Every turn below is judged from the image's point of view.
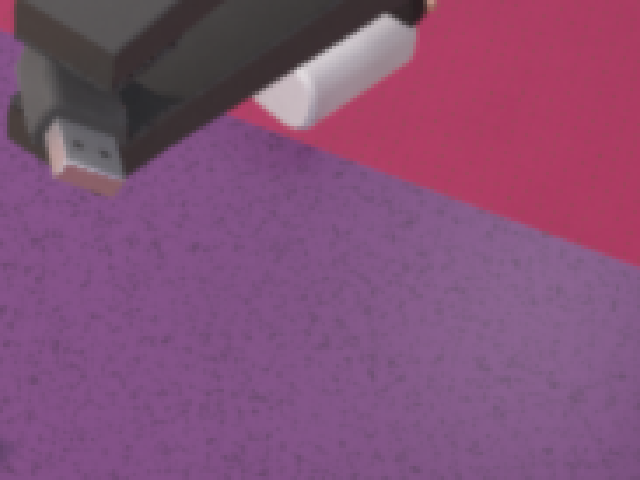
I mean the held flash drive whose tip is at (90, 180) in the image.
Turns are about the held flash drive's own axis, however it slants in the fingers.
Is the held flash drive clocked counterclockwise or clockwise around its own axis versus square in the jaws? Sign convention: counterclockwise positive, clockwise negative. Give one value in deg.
-26
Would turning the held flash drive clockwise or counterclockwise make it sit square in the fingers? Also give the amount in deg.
Counterclockwise, 26°
